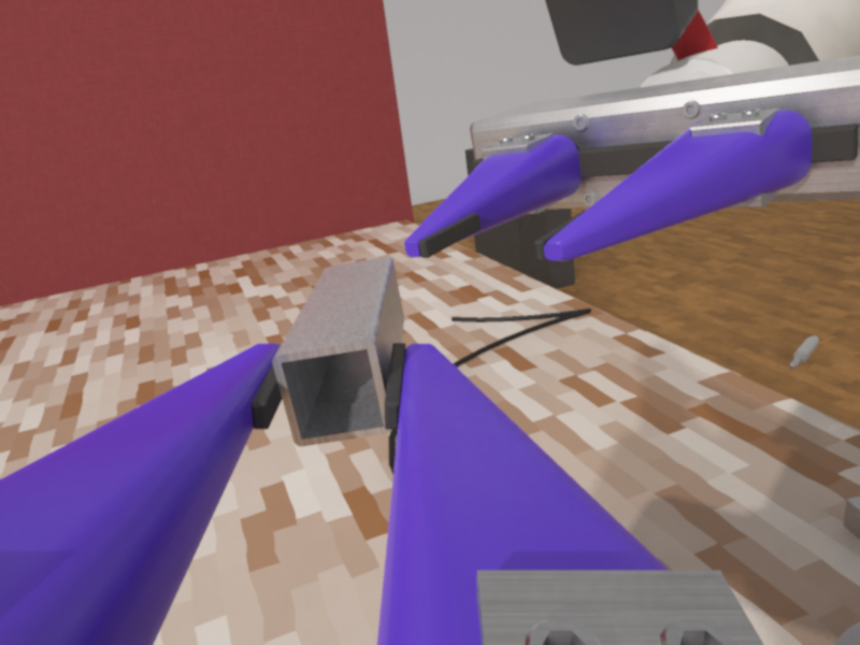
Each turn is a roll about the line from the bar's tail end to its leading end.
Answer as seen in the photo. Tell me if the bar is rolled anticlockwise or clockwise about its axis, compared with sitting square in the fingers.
anticlockwise
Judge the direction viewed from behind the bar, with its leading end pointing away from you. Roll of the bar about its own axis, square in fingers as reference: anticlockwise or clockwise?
anticlockwise
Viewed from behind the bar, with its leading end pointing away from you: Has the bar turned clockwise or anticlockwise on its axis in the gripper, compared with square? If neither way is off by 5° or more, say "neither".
anticlockwise
